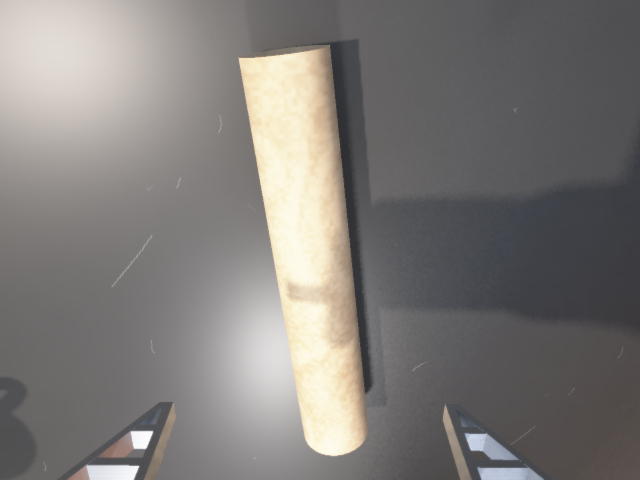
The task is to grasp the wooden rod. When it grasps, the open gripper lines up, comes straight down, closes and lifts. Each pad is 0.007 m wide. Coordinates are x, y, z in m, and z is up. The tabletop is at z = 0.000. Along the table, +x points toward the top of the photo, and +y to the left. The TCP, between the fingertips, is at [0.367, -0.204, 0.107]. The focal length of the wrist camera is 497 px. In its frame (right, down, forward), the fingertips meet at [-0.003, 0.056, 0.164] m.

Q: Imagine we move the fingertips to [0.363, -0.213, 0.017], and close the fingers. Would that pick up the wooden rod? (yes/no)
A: yes
